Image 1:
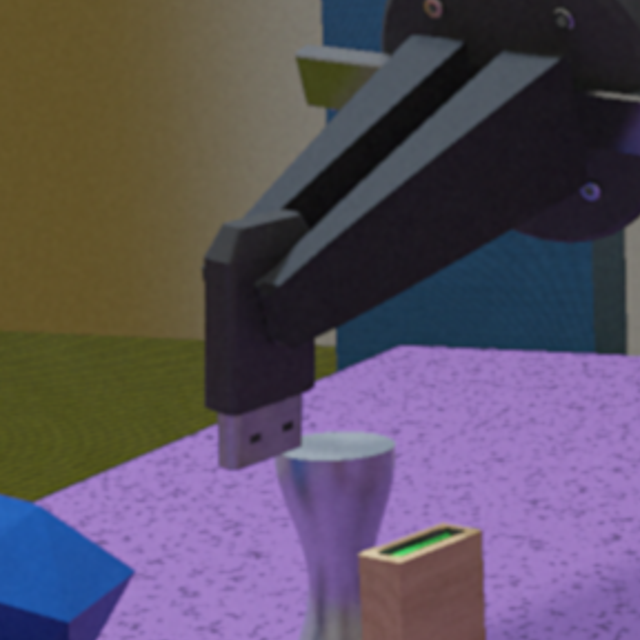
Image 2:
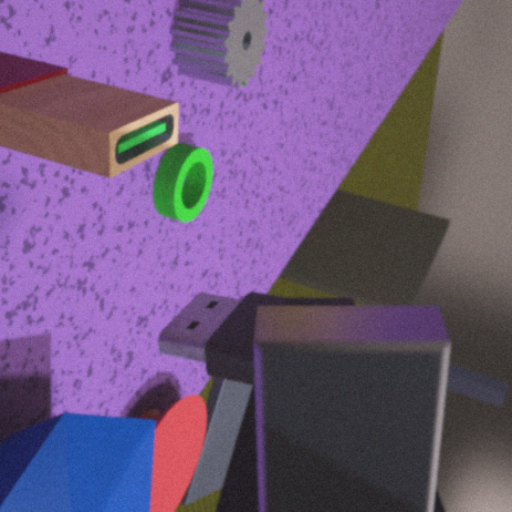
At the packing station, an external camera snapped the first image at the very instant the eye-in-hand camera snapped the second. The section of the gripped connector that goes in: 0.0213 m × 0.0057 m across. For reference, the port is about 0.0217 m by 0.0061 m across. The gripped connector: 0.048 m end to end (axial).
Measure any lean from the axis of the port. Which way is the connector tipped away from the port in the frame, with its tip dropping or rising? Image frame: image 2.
dropping

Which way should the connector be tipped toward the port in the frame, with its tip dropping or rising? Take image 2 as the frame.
rising

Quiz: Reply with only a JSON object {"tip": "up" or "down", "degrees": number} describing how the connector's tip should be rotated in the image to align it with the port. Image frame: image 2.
{"tip": "up", "degrees": 7}

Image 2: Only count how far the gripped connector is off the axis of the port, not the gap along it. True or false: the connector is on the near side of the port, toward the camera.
False

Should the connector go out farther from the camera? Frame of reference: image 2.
No

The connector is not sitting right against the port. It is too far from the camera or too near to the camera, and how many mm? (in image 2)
Too far from the camera, by 20.4 mm.

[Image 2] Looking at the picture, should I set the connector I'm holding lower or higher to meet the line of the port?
higher
